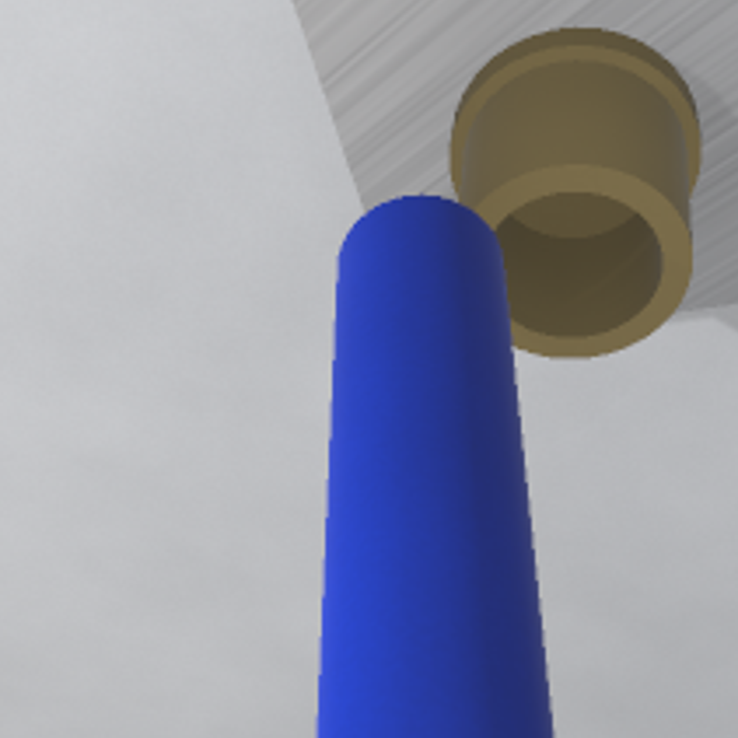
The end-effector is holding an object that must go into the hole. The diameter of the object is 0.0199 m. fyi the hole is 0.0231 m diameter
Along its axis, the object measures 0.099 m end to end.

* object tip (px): (420, 271)
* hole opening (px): (572, 268)
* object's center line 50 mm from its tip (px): (429, 564)
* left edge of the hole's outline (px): (482, 263)
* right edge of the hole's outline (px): (662, 274)
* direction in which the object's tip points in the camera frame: [-0.03, -0.74, 0.67]
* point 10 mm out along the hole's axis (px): (571, 320)
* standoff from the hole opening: 11.2 mm
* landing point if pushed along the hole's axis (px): (427, 213)
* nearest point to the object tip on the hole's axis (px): (571, 327)
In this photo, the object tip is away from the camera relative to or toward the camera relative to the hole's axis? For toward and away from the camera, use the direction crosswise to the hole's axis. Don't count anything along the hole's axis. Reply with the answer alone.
toward
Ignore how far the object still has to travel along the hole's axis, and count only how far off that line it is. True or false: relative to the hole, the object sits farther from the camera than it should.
False
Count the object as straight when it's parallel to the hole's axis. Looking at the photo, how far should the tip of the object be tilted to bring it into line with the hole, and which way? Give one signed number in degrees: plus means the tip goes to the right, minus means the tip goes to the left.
5°
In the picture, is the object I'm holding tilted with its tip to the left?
Yes
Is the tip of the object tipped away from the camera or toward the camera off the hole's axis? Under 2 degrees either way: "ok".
away
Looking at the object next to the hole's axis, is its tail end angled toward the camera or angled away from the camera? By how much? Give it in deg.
toward, 7 degrees
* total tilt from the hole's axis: 8 degrees
